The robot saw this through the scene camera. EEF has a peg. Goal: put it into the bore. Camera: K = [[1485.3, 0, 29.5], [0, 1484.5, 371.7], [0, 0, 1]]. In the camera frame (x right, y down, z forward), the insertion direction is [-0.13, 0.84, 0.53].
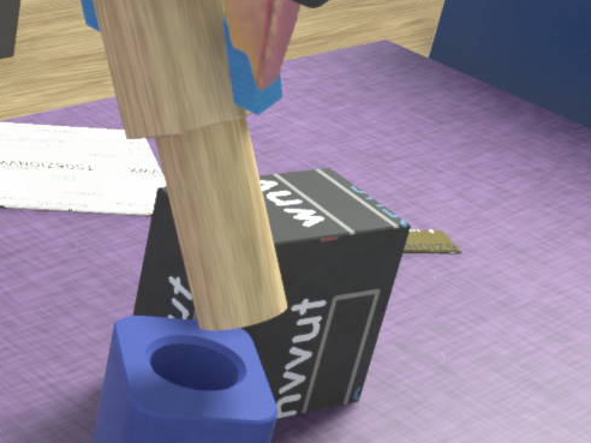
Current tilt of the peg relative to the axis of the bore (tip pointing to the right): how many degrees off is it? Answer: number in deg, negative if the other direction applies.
25

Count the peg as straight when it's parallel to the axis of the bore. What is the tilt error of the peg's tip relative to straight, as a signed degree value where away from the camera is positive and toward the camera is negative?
-13°

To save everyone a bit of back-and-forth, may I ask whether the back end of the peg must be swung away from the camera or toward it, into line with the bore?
Toward
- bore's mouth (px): (195, 362)
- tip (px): (242, 315)
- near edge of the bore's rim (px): (189, 385)
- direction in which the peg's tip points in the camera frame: [0.25, 0.94, 0.24]
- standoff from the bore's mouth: 20 mm
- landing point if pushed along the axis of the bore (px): (229, 371)
